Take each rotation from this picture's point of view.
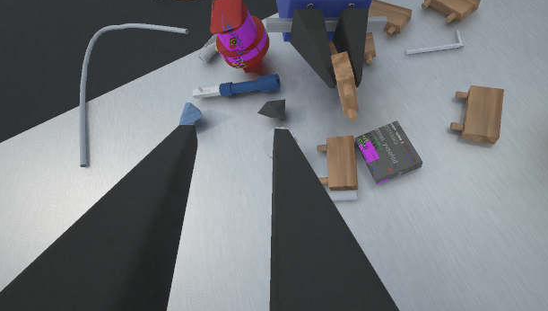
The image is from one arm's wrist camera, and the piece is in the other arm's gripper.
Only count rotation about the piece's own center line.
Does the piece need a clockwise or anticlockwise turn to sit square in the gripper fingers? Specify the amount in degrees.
Clockwise, 22°
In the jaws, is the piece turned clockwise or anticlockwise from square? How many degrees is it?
Anticlockwise, 22°
